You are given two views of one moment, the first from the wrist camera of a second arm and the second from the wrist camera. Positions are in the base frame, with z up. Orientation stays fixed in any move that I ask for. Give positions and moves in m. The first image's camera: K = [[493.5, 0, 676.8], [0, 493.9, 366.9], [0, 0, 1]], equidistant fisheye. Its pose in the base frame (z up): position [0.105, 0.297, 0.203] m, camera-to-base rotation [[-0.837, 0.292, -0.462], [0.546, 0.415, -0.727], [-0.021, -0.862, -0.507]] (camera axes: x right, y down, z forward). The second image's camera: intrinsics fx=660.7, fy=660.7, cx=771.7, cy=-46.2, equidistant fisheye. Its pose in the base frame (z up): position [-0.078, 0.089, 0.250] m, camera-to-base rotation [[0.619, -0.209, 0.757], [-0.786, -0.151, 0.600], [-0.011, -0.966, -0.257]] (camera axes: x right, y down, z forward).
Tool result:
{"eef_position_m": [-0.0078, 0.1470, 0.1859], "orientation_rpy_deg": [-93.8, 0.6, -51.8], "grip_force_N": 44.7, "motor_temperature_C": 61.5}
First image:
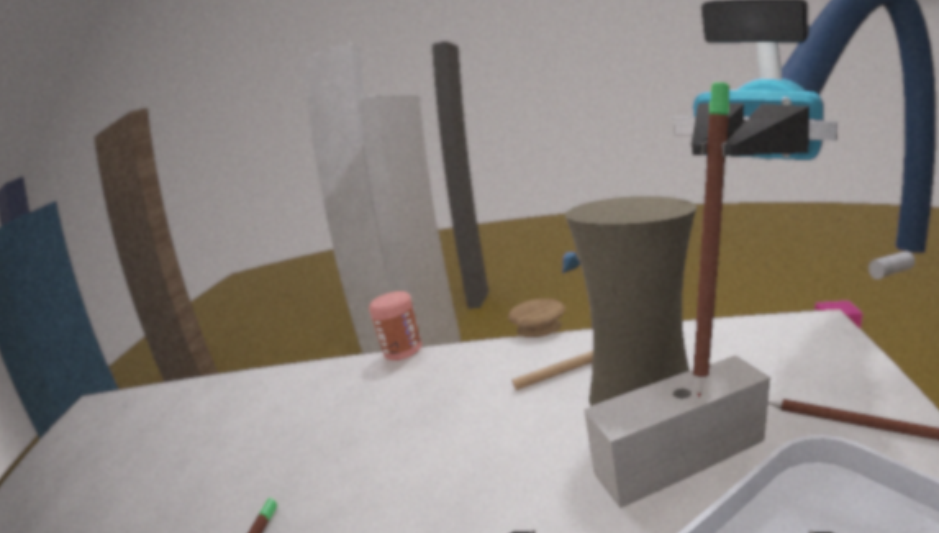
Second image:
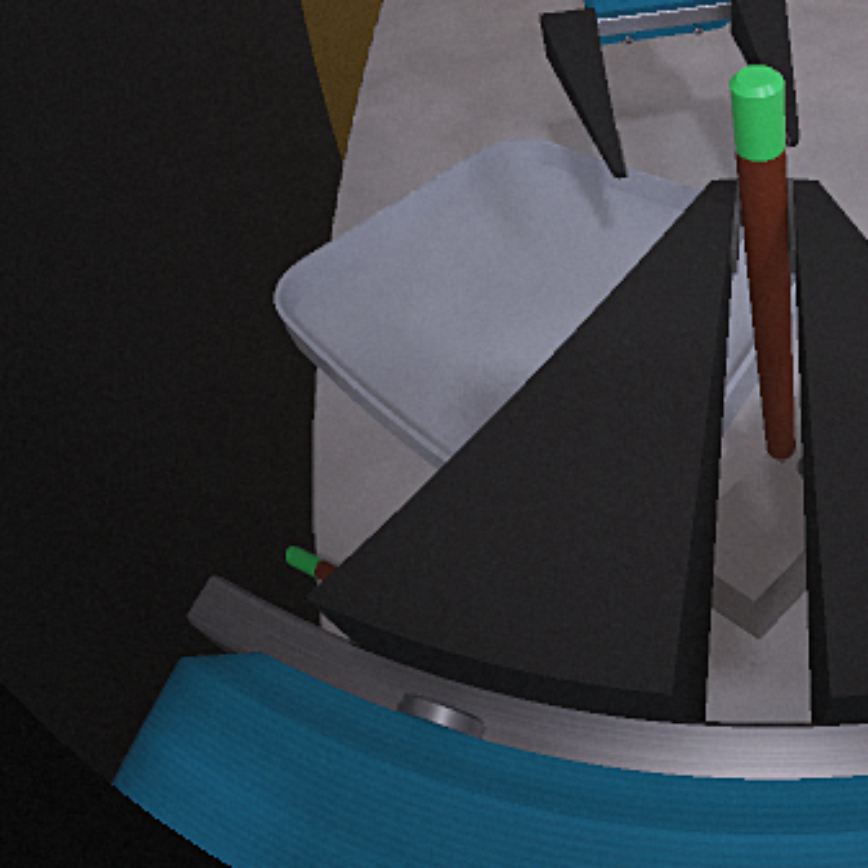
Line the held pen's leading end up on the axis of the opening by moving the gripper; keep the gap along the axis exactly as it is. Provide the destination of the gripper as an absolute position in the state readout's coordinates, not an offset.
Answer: [-0.0038, 0.1398, 0.1859]
